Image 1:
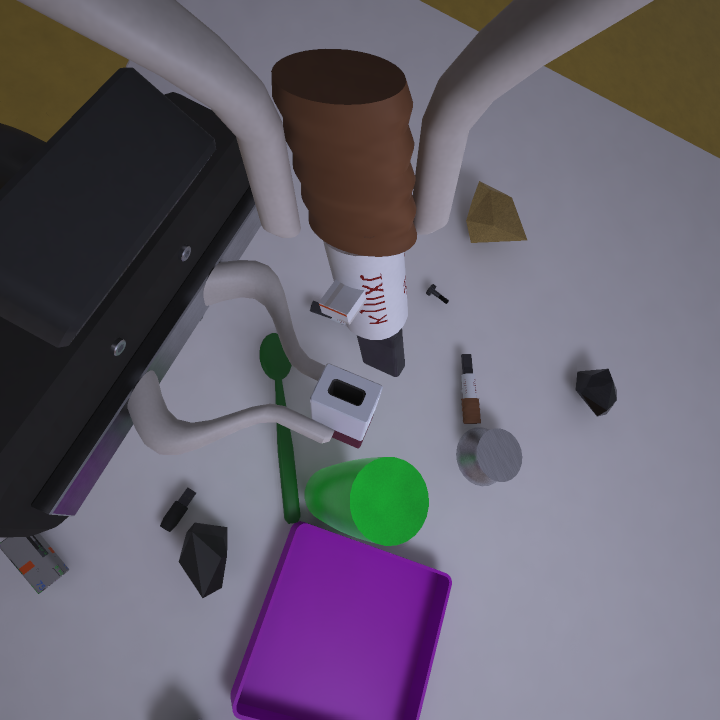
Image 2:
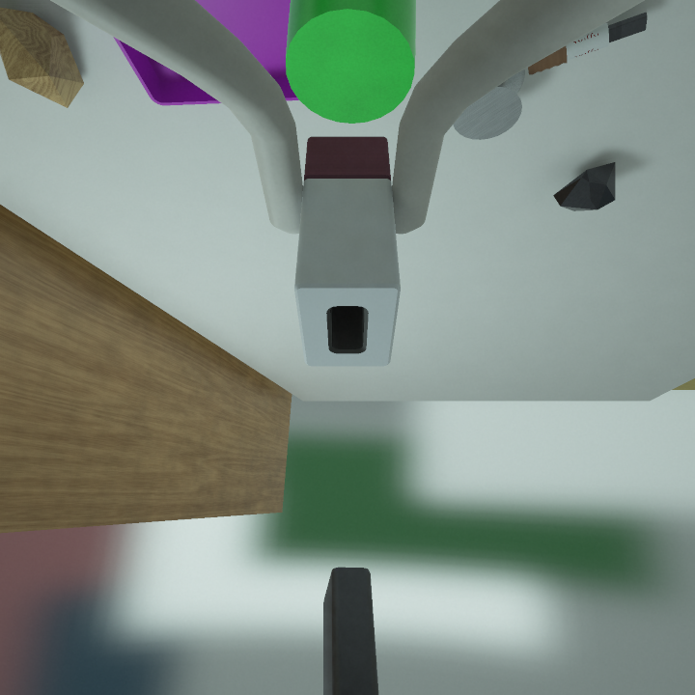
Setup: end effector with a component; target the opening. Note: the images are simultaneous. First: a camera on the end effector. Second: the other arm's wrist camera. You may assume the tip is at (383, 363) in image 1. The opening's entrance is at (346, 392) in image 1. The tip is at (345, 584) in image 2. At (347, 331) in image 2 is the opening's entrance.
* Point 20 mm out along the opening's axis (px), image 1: (350, 366)
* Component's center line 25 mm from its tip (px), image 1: (373, 298)
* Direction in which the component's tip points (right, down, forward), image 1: [0.13, 0.50, 0.86]
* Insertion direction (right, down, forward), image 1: [-0.07, 0.40, 0.92]
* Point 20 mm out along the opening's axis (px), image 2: (347, 475)
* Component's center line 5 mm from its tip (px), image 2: (347, 634)
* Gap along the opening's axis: 2.99 cm
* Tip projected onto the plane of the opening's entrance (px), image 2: (346, 363)
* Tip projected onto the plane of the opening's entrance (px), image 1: (371, 403)
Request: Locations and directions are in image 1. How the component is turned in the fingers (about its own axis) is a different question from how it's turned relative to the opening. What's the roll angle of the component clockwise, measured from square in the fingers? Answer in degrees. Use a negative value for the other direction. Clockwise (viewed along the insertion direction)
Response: 32
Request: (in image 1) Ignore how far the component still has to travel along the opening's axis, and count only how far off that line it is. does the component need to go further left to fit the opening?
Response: yes
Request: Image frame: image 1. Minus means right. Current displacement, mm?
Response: -7.8 mm
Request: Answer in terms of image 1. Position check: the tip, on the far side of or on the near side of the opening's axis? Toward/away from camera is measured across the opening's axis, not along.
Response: Near side
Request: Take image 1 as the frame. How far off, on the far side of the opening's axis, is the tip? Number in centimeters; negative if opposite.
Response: -0.17
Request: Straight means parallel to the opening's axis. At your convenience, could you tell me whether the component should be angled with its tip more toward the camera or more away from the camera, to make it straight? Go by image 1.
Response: Away
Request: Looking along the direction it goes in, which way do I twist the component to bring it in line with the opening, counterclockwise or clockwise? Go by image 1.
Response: Twist it 8° counterclockwise.
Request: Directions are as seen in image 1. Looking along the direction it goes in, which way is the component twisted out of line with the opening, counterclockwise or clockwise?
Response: It's twisted 8° clockwise out of line.
